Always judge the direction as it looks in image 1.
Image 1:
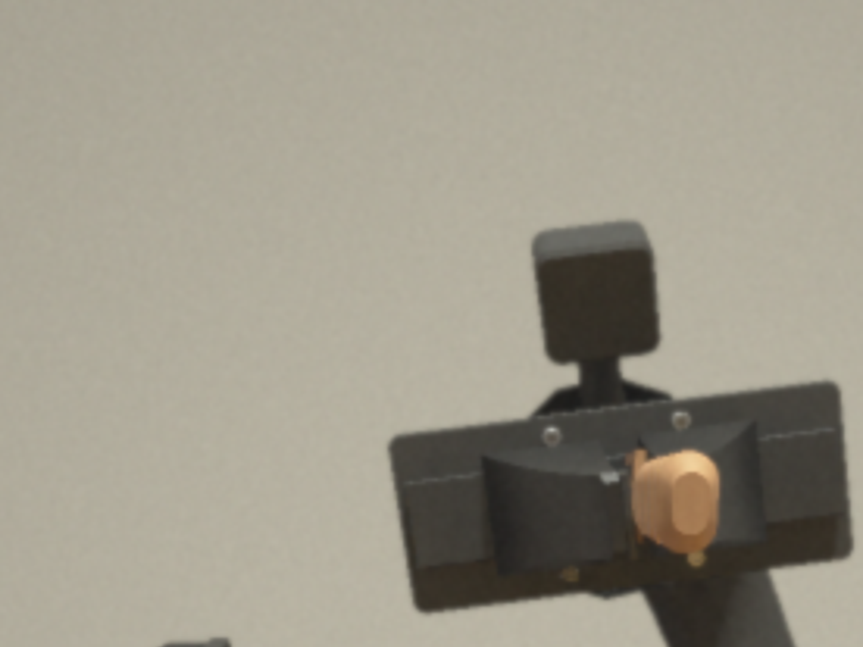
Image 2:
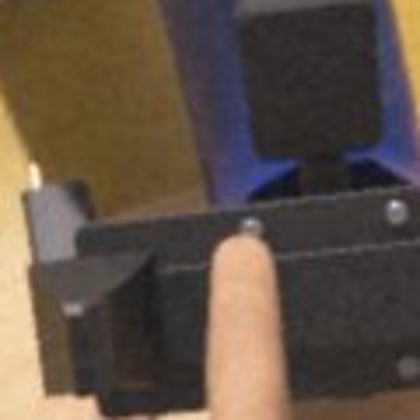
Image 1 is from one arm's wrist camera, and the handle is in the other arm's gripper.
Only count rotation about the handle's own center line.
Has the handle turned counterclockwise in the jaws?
No
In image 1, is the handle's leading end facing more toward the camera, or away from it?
Toward
